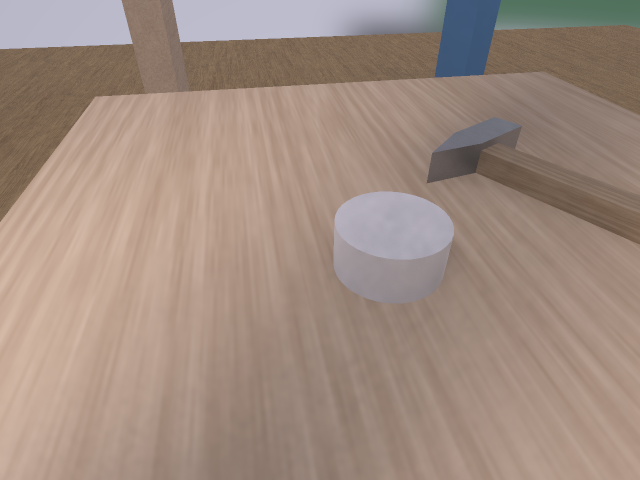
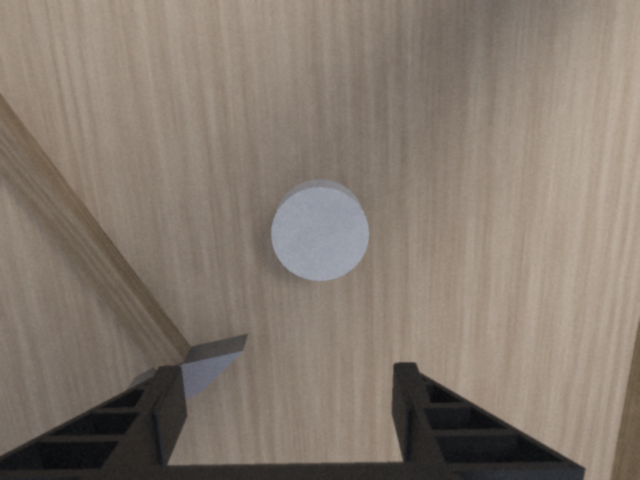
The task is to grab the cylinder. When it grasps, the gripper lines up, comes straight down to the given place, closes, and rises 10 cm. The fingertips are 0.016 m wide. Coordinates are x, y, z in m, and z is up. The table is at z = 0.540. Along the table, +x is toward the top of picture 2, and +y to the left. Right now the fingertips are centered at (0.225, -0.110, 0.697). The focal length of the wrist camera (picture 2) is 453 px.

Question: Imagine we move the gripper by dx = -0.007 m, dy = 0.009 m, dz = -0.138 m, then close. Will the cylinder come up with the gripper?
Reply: No

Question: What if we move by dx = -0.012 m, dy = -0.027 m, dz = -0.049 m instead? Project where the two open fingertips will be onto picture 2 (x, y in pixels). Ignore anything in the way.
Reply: (285, 345) and (436, 342)

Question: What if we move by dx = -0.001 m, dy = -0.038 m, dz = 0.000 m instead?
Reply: (308, 392) and (514, 389)
